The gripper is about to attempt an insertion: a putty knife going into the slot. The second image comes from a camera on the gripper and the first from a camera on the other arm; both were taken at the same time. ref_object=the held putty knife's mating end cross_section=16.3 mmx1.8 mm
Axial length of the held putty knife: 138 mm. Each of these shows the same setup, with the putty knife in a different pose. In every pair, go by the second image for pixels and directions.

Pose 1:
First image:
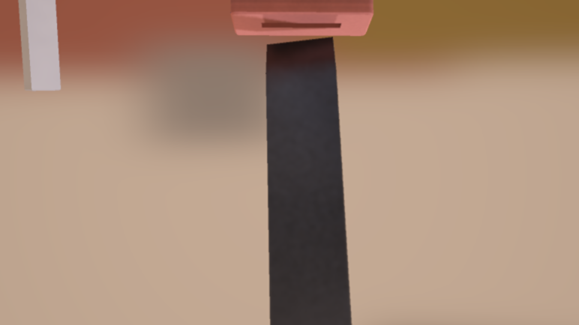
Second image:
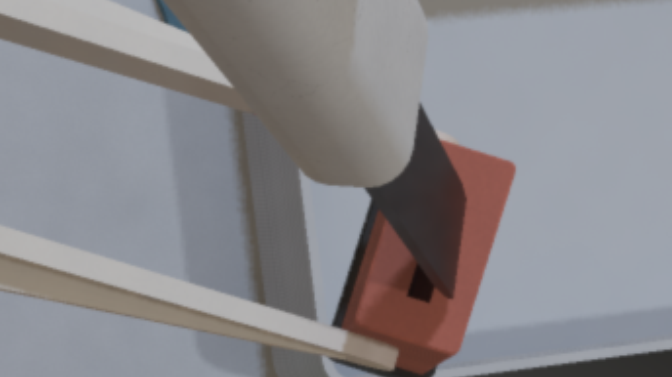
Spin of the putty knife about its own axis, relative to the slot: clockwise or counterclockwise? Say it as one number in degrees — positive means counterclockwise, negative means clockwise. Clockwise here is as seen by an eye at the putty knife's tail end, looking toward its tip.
10
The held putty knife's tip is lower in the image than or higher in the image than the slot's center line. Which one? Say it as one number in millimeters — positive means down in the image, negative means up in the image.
1.2
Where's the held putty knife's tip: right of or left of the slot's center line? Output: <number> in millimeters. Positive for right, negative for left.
2.9
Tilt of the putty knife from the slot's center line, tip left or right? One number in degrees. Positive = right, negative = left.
16
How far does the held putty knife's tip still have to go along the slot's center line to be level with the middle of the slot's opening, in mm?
2.9 mm

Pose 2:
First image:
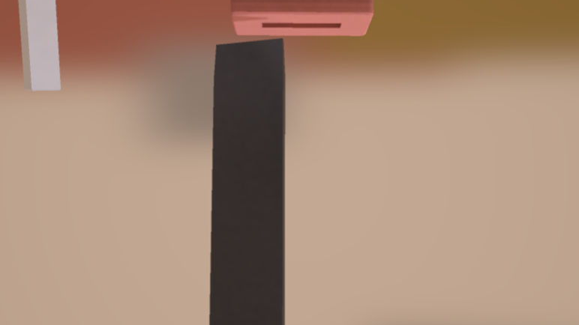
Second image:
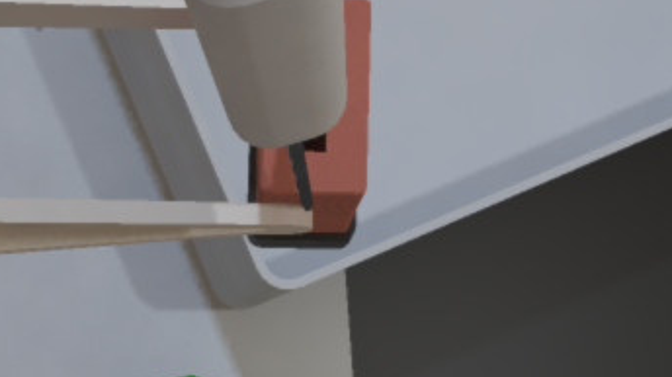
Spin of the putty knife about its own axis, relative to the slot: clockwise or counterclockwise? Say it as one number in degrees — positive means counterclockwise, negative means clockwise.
16
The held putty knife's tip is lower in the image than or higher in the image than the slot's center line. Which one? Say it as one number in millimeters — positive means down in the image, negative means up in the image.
11.7
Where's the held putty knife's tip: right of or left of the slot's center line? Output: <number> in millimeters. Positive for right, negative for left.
-3.4
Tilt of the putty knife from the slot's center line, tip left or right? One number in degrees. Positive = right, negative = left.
4
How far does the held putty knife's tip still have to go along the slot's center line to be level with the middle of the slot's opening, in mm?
4.8 mm

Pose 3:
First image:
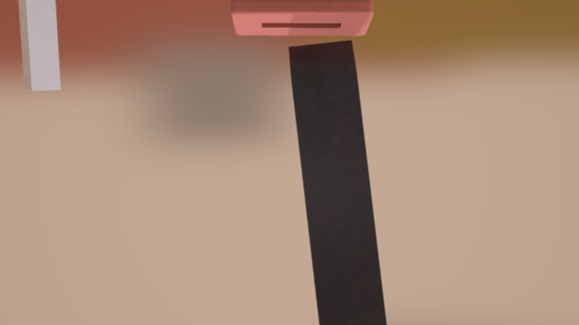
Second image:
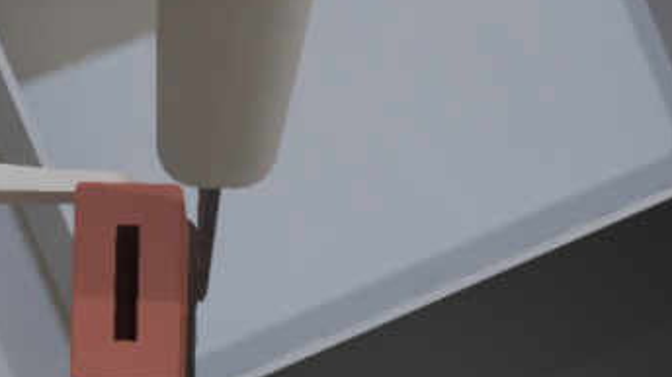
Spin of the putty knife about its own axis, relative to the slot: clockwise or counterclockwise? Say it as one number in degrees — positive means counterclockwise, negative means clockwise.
0
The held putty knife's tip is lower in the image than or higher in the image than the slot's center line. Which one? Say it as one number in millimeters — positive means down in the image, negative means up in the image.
-4.6
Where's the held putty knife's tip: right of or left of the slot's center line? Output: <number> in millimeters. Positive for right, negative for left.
11.7
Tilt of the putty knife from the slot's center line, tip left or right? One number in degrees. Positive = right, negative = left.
-2
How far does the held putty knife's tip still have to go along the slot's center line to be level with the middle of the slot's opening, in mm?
1.1 mm

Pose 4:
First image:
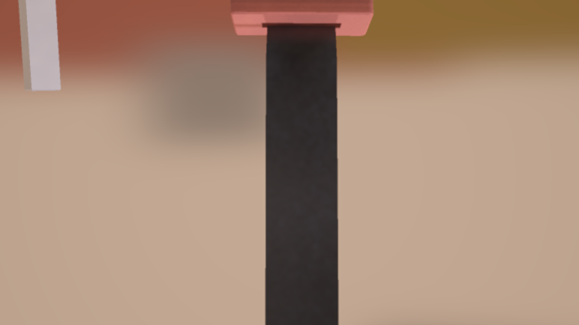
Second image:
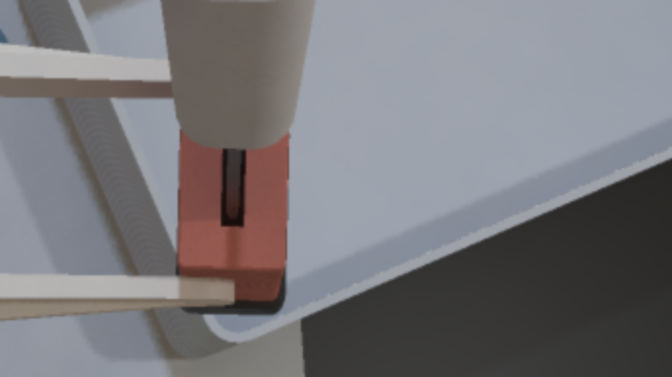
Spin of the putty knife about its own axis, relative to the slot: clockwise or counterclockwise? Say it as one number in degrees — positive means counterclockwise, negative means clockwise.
0
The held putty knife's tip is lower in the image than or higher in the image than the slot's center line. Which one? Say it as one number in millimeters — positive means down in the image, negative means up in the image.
0.0
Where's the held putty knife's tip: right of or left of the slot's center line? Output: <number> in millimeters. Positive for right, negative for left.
0.0
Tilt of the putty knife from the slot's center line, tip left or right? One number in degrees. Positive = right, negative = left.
0
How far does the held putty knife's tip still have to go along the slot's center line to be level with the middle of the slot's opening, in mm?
0.1 mm

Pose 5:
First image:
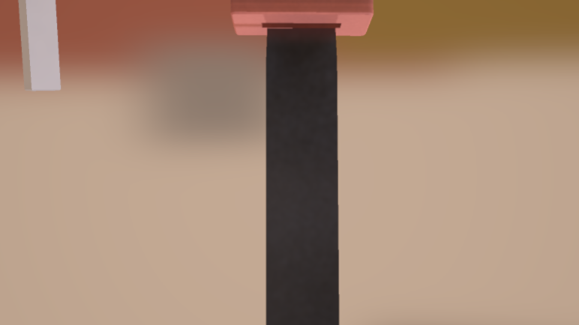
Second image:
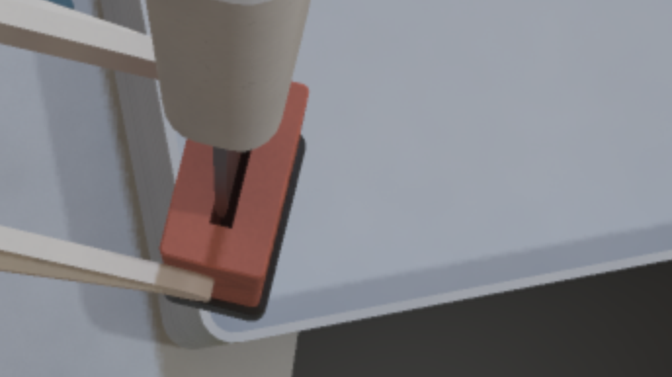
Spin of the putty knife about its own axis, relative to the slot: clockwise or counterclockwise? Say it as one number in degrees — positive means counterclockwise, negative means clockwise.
0
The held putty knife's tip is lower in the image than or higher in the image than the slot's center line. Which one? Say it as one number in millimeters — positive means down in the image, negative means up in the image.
0.0
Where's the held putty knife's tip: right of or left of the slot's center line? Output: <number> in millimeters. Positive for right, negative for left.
-0.2
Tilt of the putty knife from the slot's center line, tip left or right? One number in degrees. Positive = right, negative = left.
0
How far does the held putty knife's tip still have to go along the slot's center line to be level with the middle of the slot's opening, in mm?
0.8 mm

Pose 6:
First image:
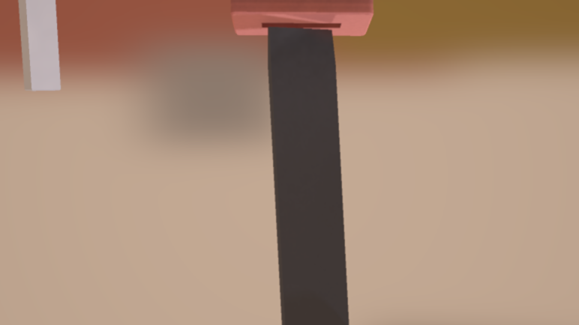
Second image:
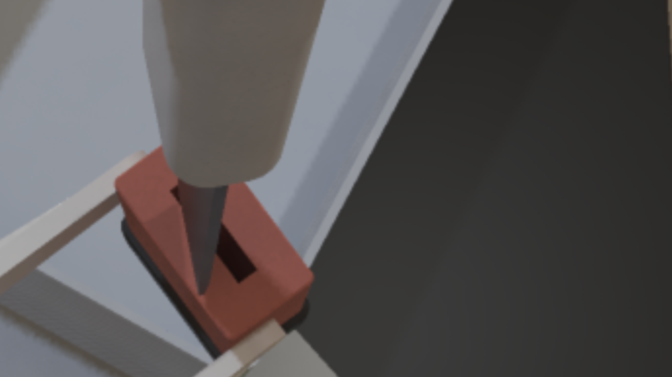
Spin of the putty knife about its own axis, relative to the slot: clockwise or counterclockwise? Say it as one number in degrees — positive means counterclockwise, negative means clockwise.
-26
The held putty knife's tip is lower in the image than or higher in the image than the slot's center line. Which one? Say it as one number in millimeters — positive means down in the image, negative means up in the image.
2.9
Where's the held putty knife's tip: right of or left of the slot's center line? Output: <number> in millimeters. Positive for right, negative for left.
-3.4
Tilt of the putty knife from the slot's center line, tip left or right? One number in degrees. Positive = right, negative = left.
-3
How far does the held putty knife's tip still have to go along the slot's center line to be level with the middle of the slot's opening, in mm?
2.0 mm
